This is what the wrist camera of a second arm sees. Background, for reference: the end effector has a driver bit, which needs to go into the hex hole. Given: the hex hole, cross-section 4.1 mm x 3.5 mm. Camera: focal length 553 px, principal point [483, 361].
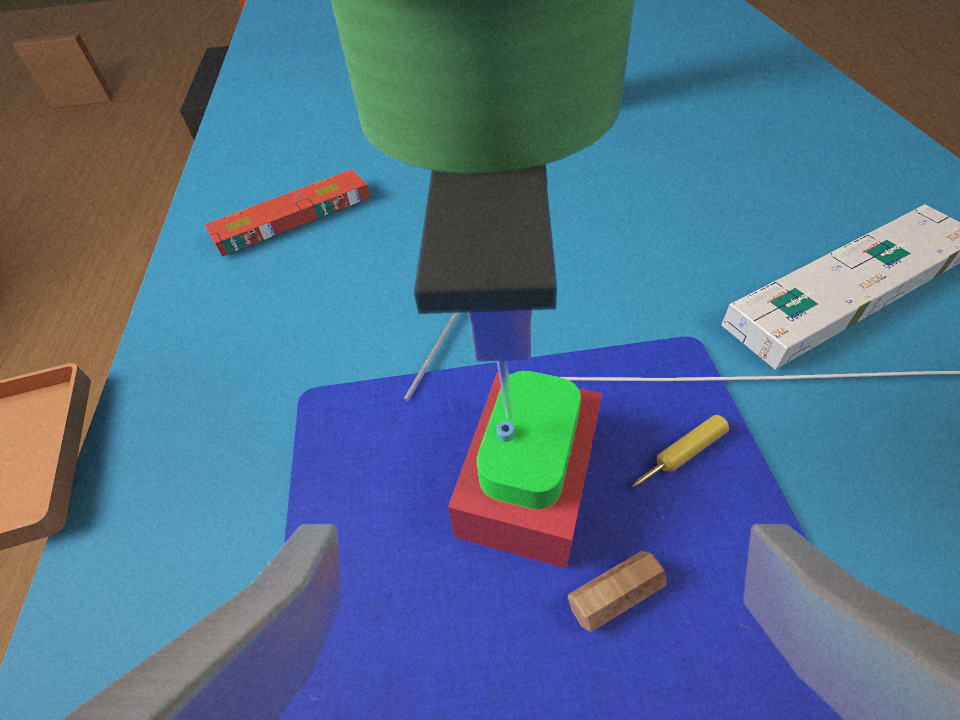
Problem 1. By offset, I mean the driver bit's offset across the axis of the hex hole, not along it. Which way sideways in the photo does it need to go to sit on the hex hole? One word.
left
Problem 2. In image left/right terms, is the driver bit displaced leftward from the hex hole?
No
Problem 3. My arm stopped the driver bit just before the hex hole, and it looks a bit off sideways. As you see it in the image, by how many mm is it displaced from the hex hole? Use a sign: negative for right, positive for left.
-2 mm
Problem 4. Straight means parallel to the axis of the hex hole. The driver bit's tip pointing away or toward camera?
away
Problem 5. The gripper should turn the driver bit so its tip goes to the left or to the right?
So the tip goes to the left.
